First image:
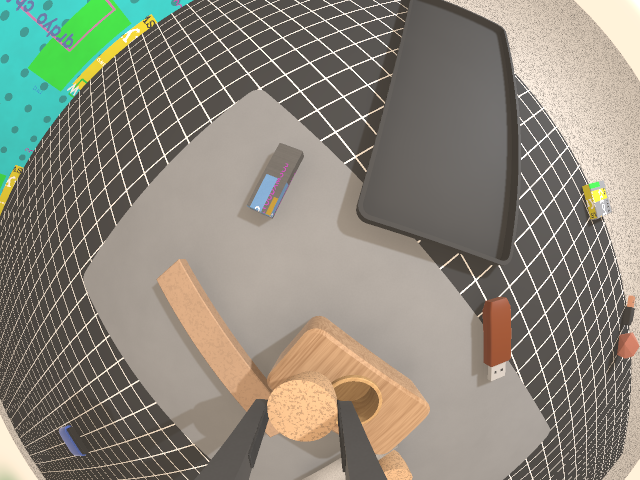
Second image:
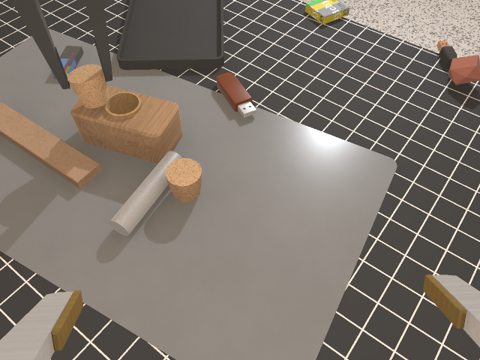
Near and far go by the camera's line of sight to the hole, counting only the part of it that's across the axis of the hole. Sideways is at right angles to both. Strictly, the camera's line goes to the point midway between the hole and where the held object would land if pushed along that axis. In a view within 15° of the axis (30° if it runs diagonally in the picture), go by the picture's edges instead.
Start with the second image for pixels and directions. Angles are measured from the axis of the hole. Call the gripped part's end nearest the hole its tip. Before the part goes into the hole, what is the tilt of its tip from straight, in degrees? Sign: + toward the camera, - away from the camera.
+9.0°

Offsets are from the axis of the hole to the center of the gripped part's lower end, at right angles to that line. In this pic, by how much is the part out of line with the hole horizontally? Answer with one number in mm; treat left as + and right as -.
+18 mm

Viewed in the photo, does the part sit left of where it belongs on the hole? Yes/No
Yes

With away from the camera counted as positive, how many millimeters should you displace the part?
-8 mm

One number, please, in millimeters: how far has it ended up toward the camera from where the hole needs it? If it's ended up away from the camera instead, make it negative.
-8 mm

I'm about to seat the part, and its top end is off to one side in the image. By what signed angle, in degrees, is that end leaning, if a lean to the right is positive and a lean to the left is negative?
-3.8°
